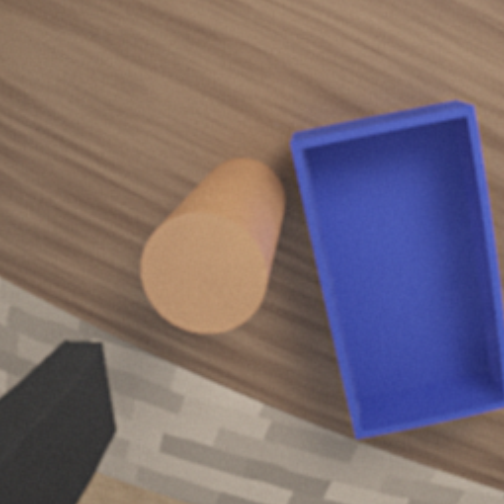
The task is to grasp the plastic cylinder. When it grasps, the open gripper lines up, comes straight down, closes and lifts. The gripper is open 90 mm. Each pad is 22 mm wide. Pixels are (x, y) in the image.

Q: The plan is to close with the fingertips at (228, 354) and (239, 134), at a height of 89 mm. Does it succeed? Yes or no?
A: Yes
